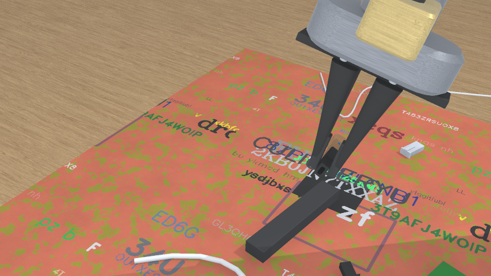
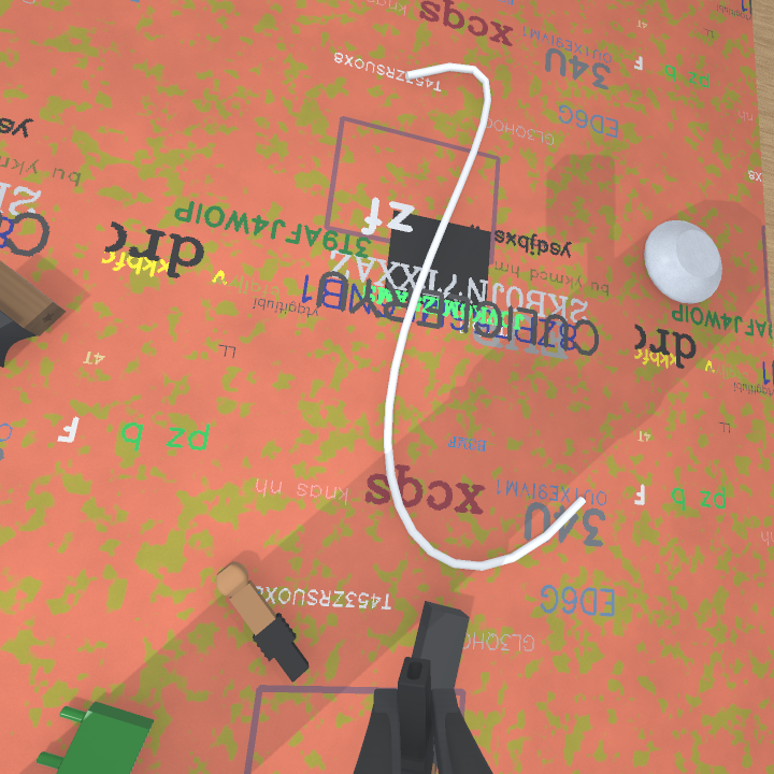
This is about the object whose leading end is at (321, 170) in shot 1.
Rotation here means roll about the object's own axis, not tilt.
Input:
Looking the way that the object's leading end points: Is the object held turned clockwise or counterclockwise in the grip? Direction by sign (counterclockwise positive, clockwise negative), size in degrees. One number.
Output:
13

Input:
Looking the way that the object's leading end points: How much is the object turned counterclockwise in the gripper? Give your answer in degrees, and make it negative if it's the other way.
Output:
13

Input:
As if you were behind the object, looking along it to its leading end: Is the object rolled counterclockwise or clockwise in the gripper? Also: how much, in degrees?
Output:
Counterclockwise, 13 degrees

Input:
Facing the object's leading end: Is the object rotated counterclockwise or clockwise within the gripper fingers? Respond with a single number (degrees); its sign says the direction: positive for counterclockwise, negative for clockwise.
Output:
-13
